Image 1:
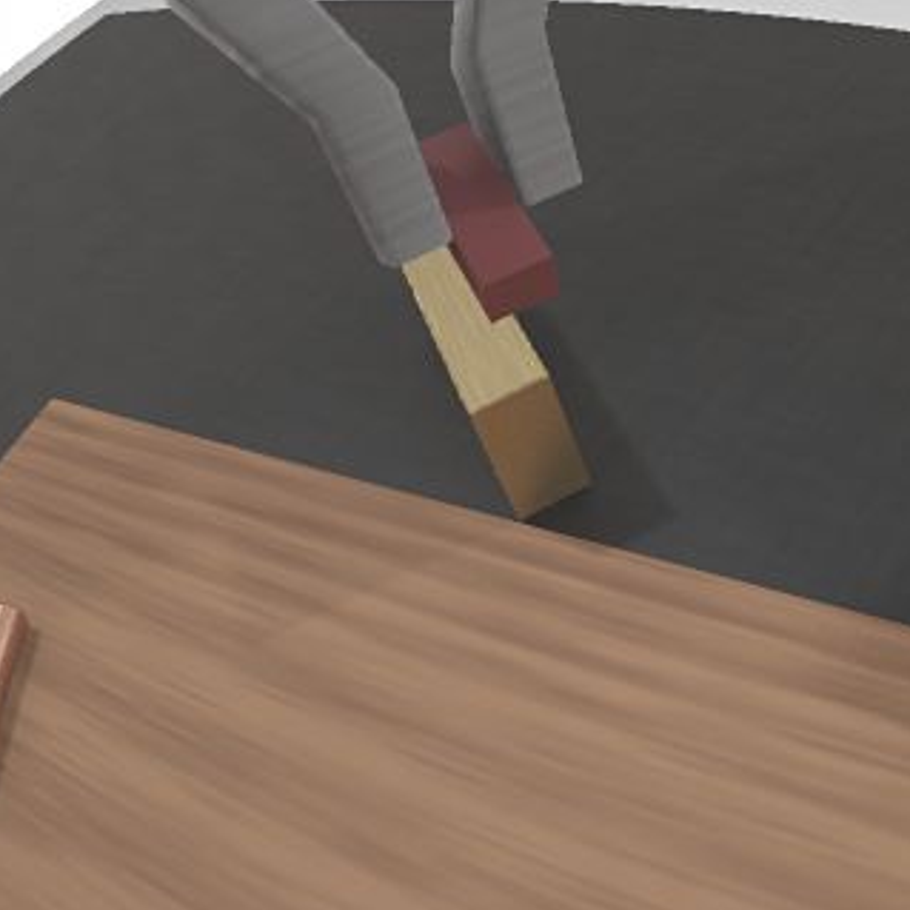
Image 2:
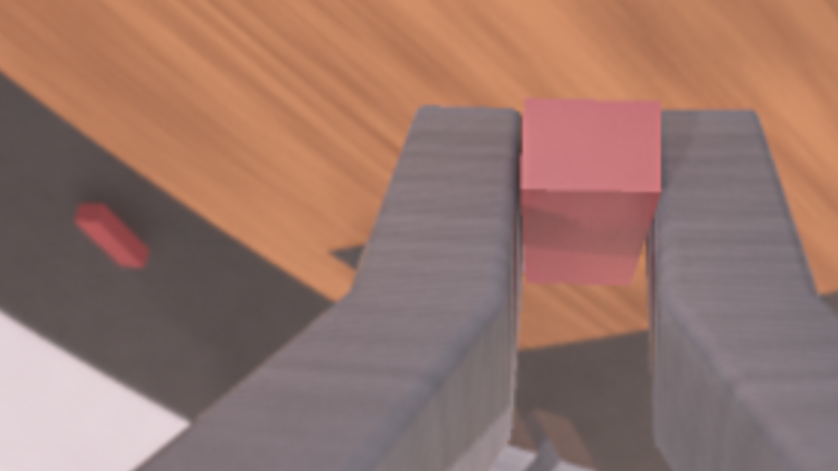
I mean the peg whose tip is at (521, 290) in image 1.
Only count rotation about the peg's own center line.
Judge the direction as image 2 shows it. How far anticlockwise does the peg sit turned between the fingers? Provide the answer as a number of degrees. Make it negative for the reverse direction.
0
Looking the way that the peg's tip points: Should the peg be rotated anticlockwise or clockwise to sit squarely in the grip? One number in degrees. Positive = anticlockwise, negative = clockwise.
0
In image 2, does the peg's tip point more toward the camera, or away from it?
Away
